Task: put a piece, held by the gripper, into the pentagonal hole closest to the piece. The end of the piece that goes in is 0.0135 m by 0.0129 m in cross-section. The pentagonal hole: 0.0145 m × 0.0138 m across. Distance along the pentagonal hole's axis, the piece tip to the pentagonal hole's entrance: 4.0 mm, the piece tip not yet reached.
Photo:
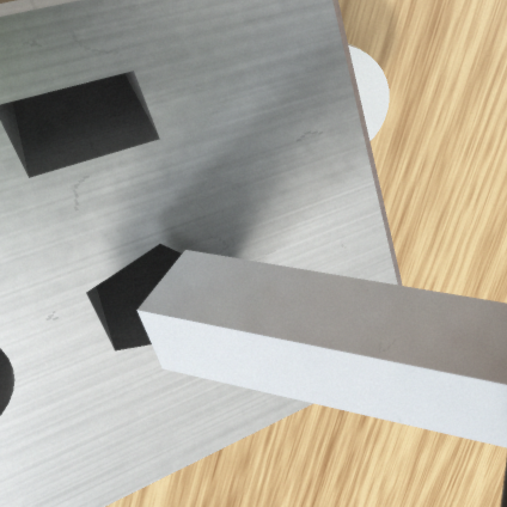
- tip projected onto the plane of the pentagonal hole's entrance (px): (180, 290)

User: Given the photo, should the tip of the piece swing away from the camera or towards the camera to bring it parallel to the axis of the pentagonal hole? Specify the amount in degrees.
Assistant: 4° towards

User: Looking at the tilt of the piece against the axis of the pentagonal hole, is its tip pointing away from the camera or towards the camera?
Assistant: away

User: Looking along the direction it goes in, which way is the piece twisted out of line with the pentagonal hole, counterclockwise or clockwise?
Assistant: It's twisted 2° clockwise out of line.

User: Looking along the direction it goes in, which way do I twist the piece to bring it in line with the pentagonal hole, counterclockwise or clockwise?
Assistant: Twist it 2° counterclockwise.

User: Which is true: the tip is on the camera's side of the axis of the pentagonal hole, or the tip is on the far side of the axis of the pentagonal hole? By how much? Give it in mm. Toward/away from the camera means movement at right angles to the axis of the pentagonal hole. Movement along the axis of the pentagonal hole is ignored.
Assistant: 0 mm
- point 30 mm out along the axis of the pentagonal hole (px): (224, 467)

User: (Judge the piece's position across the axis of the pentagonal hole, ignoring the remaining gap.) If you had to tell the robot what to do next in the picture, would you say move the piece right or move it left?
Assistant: I'd say move it left.

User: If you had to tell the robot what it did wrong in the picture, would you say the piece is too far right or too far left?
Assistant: I'd say it's too far right.
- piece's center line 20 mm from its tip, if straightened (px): (233, 413)

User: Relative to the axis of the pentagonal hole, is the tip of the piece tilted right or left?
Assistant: left

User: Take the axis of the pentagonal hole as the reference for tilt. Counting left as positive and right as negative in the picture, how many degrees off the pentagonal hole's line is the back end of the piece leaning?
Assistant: -35°
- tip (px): (187, 307)
